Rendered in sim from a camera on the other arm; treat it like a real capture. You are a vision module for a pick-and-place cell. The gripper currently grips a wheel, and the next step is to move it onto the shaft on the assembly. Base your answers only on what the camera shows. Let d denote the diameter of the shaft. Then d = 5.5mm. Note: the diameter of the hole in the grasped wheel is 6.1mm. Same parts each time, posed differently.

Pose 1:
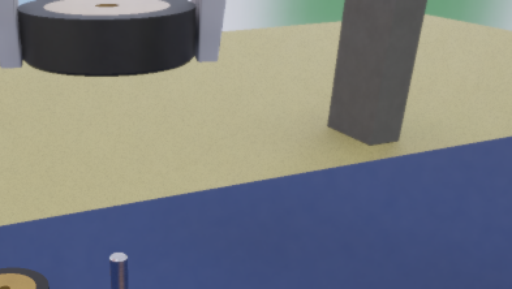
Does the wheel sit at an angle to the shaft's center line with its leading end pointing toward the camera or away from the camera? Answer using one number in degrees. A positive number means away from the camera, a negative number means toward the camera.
0

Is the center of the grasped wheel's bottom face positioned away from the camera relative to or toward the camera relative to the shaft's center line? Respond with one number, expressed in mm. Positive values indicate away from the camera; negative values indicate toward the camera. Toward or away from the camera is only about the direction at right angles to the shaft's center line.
0

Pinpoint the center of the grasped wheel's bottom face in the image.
[109, 57]

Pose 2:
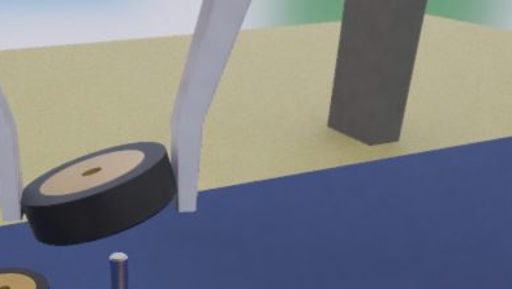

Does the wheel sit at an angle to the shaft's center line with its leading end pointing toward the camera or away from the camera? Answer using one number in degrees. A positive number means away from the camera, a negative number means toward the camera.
-5

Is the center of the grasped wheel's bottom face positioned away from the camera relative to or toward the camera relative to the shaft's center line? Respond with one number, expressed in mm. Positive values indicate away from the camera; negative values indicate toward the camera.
-2

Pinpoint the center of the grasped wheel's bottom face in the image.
[106, 211]

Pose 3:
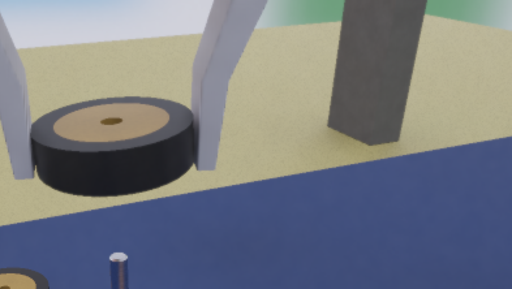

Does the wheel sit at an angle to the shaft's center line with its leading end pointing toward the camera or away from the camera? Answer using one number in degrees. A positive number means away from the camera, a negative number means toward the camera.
2

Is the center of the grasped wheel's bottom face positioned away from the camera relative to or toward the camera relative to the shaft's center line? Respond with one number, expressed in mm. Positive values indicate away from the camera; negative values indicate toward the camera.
-2

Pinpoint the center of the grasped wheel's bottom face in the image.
[116, 164]

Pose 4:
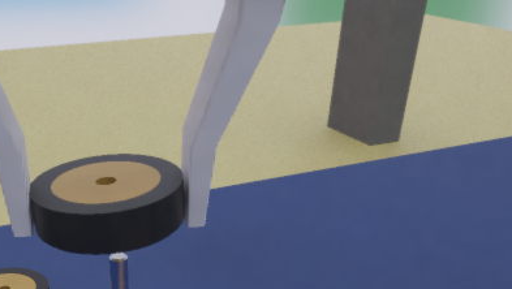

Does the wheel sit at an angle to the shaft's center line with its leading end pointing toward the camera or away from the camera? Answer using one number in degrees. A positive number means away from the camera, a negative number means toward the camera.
0

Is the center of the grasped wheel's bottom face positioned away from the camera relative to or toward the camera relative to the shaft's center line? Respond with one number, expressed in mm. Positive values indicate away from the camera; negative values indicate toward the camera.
-2

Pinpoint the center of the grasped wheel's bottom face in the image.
[110, 220]

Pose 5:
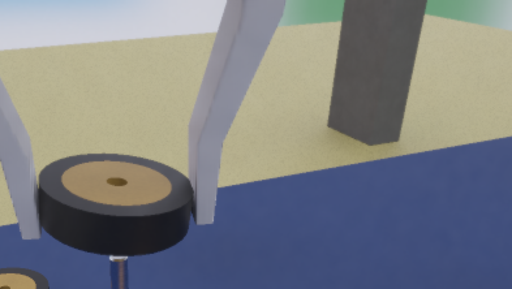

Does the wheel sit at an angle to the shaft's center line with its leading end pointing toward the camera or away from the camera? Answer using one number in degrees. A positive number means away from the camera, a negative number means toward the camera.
2

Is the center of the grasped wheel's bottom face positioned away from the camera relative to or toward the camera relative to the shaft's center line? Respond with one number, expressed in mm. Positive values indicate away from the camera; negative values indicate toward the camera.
-2

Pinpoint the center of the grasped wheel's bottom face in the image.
[114, 220]

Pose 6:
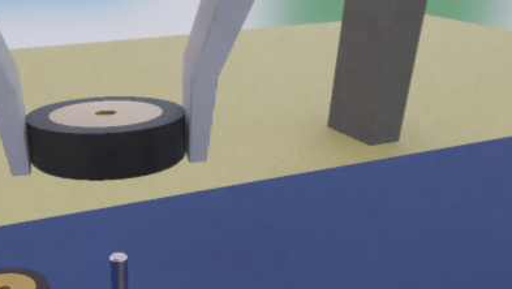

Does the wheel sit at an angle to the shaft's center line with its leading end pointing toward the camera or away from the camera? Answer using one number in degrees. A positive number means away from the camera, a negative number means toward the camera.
-3

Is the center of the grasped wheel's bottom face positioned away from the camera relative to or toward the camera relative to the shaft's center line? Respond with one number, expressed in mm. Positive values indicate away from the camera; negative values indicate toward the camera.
3

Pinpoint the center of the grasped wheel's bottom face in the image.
[108, 156]

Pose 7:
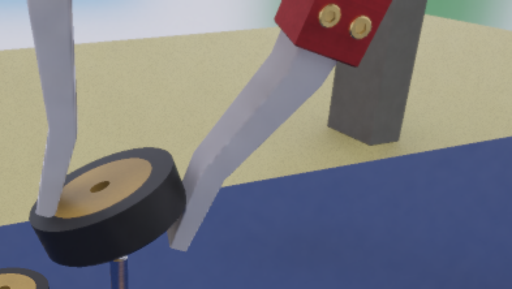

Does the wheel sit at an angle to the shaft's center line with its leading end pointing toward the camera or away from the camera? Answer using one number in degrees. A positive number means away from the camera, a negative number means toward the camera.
1

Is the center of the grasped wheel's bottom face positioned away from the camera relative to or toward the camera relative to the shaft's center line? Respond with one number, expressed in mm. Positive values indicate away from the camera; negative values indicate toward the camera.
-4

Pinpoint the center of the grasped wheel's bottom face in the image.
[116, 223]

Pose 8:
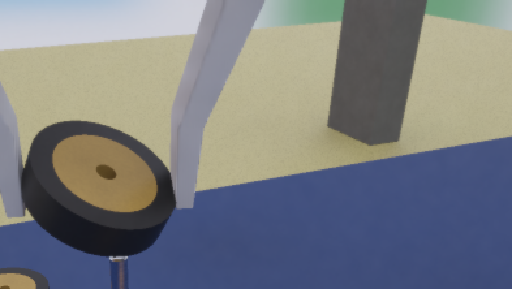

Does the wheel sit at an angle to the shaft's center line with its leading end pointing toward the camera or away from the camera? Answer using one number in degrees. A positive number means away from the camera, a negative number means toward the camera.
20

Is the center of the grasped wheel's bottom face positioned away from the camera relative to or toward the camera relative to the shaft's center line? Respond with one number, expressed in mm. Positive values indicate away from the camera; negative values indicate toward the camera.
4

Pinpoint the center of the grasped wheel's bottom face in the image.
[93, 202]
